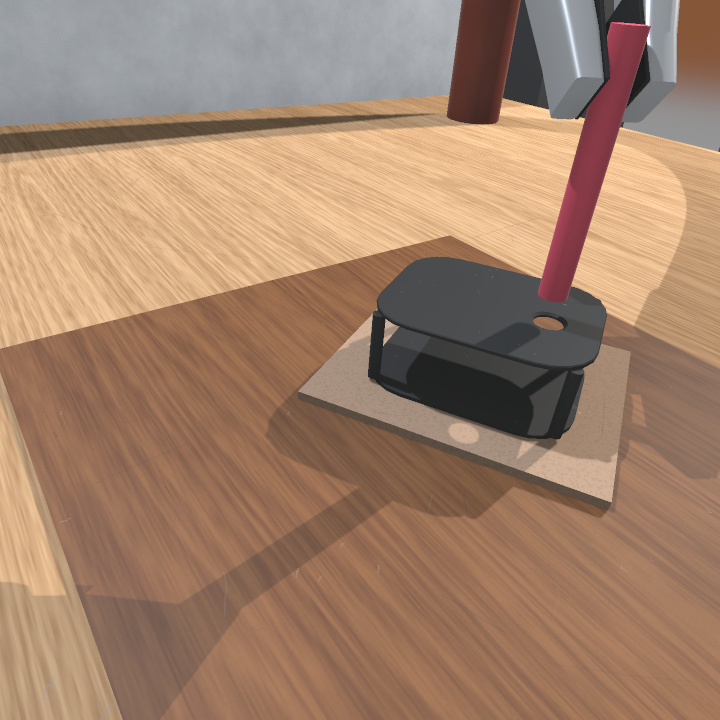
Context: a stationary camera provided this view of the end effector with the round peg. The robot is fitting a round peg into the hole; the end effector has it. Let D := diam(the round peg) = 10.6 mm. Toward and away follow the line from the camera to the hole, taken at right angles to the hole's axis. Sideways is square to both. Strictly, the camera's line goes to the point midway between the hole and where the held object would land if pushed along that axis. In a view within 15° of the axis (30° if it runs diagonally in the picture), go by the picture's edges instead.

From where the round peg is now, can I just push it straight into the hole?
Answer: No. Move the round peg 1.4 mm right and 1.1 mm to the near side. Then push it straight in.
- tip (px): (552, 295)
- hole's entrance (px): (549, 320)
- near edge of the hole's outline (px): (547, 327)
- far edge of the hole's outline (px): (551, 314)
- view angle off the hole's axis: 62 degrees
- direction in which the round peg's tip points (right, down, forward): [-0.06, 0.82, 0.58]
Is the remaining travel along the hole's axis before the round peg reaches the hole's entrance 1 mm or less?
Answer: no
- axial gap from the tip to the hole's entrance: 9.9 mm
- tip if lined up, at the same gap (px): (556, 297)
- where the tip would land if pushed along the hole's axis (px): (545, 318)
